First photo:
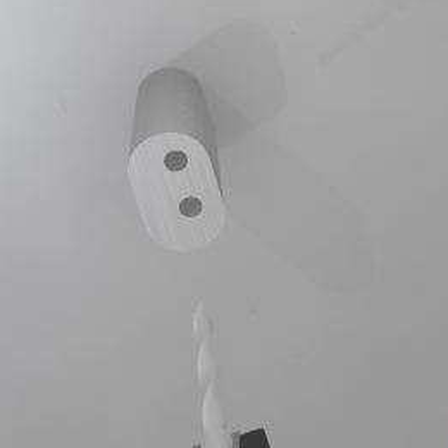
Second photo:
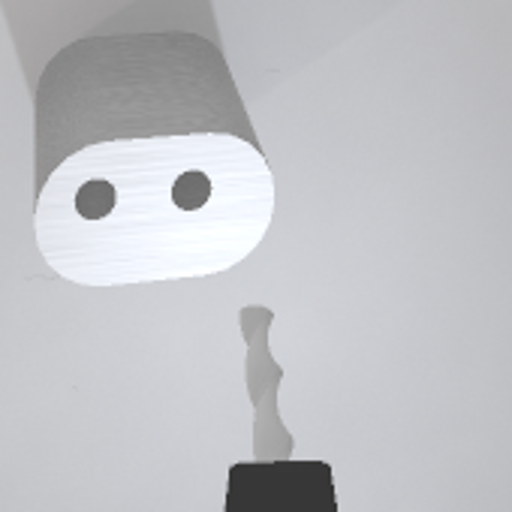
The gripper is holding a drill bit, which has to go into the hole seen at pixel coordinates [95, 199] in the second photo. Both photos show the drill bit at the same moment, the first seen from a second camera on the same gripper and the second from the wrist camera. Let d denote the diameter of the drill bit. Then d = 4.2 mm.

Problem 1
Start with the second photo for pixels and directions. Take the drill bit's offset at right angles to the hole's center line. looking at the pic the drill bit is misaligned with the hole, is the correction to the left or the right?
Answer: to the left

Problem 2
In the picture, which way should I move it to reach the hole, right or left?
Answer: left

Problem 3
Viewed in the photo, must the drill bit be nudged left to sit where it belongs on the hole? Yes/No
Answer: Yes

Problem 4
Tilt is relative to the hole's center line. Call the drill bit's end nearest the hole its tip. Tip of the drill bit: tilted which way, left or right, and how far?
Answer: 6° to the right

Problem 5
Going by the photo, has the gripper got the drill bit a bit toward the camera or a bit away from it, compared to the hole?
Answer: A bit away from the camera, 3.5 mm.

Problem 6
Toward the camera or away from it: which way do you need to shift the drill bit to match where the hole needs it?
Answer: Toward

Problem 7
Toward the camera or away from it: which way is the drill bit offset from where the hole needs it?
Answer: Away

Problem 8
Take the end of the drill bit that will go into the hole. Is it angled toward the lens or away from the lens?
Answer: Away from the lens
